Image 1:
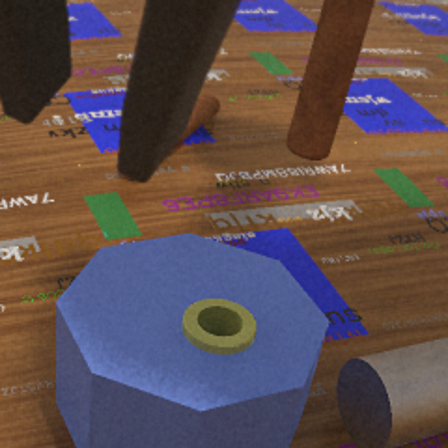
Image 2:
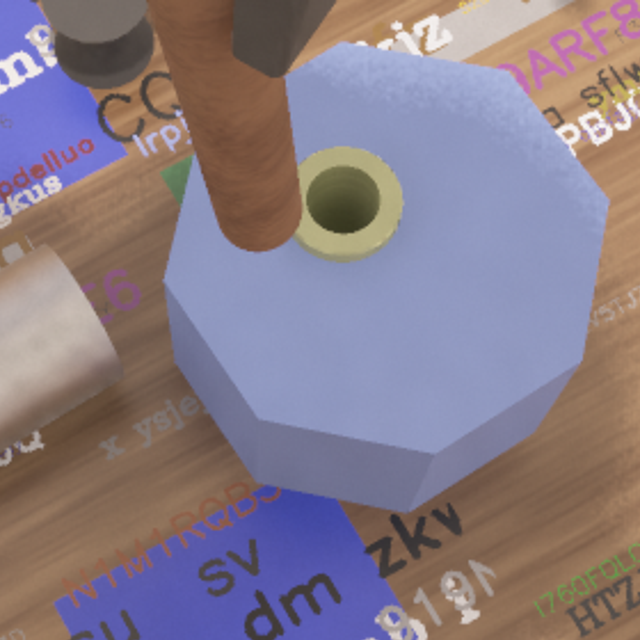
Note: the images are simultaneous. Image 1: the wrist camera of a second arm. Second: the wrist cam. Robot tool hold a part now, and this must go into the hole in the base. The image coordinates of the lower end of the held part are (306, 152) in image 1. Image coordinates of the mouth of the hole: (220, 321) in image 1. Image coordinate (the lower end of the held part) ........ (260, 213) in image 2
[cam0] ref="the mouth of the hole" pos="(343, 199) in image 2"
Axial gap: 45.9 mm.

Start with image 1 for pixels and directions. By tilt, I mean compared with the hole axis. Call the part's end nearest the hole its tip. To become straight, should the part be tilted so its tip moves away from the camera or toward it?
It should be tilted so its tip moves away from the camera.
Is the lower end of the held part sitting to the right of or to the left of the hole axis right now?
right
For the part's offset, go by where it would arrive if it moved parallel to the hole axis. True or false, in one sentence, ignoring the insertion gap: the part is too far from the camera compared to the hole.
True, it is too far from the camera.
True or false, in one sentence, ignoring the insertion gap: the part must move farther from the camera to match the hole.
False, it must not move farther from the camera.
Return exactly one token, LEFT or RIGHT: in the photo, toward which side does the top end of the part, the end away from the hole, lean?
RIGHT
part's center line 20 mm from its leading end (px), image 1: (324, 88)
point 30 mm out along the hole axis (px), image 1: (234, 236)
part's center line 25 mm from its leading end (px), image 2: (244, 147)
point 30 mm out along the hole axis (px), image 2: (356, 113)
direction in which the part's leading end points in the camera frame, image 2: [0.13, 0.11, 0.99]
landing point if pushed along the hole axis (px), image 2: (257, 329)
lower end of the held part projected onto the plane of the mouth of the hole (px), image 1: (279, 280)
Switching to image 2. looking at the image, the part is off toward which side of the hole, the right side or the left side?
the left side
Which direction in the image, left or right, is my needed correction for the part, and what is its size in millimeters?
Right, 13.3 mm
